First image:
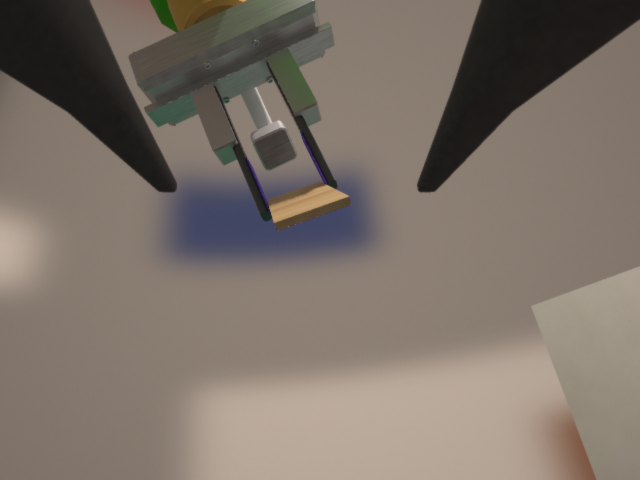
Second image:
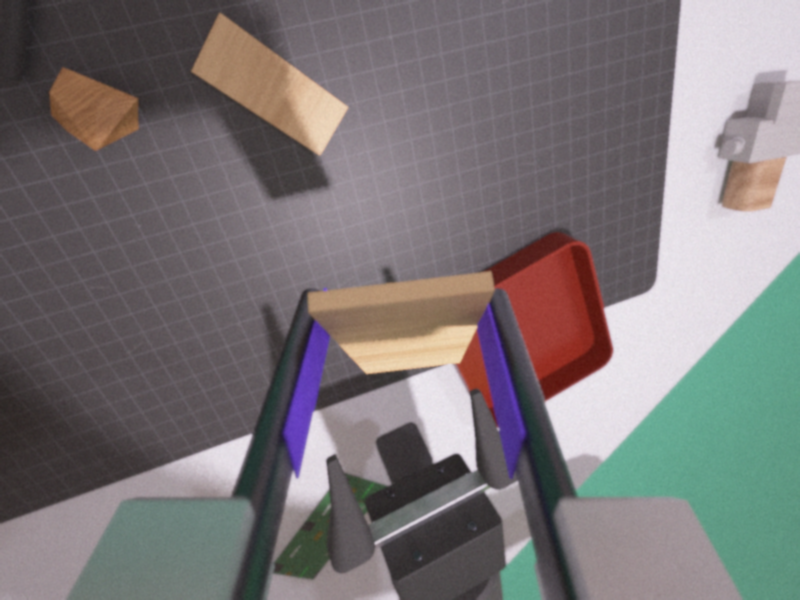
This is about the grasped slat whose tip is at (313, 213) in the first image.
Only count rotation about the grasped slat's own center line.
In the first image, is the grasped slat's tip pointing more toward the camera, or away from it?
toward

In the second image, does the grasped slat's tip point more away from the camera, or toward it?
away

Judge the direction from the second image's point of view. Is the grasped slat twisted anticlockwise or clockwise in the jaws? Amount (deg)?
anticlockwise, 6.1 degrees
